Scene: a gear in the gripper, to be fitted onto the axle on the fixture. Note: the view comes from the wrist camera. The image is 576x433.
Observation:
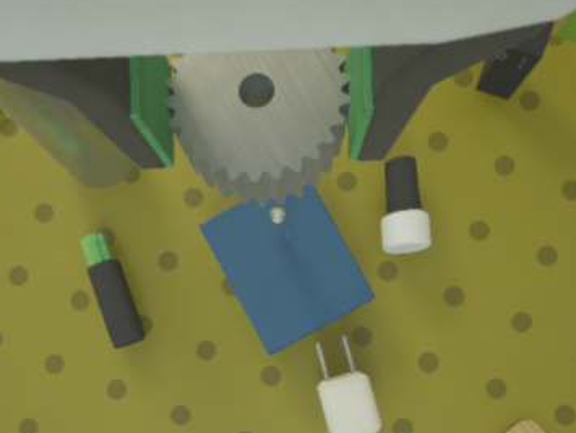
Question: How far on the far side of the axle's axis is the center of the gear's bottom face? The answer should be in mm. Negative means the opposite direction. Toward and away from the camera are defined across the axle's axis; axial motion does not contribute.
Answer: -2.3

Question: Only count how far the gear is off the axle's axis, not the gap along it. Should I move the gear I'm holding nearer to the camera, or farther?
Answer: I should move it farther.

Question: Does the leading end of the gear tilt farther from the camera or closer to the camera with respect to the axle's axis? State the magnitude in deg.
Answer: 2° closer

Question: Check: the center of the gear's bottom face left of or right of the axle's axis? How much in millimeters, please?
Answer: 0.5 mm right
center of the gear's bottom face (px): (263, 127)
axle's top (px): (277, 213)
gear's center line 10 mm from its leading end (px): (258, 100)
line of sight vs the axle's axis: 18°
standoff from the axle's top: 69.8 mm
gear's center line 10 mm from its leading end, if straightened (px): (259, 102)
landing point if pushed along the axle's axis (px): (279, 219)
